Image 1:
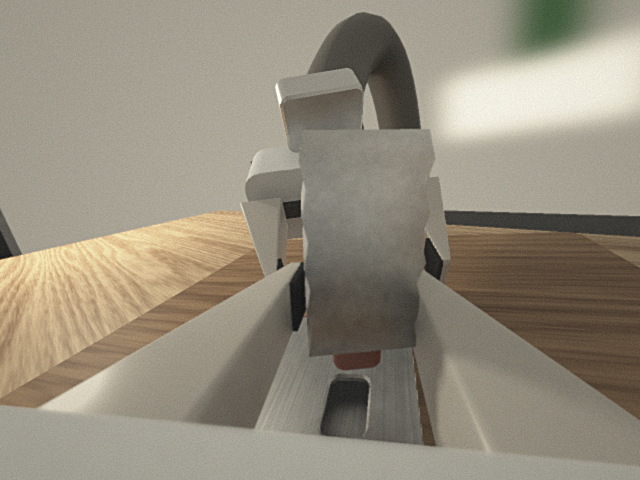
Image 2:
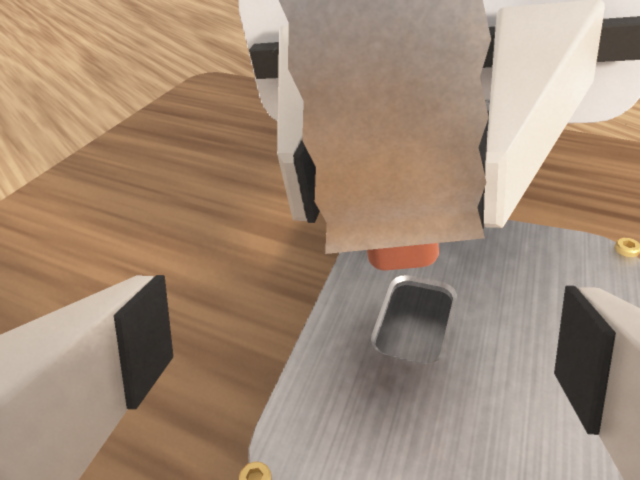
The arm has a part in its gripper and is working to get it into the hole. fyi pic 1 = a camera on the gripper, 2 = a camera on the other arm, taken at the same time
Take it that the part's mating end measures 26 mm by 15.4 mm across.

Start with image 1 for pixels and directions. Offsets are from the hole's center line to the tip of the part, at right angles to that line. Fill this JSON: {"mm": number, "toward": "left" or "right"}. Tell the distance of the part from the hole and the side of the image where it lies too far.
{"mm": 4.9, "toward": "right"}

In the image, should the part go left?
Yes

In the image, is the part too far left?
No

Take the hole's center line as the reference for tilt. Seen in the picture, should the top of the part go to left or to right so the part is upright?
left

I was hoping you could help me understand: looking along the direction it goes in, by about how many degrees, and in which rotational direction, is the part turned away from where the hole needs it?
17.5° counterclockwise

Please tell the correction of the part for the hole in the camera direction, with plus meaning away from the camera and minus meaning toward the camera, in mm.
+1.2 mm

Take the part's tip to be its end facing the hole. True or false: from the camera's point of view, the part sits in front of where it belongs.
True

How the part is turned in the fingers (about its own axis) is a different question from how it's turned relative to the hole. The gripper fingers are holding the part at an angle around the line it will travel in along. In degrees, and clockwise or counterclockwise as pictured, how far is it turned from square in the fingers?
13.0 degrees, counterclockwise

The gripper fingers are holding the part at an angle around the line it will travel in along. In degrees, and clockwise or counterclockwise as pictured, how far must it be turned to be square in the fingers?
13.0 degrees, clockwise

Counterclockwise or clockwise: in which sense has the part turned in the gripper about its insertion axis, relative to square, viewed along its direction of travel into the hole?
Counterclockwise
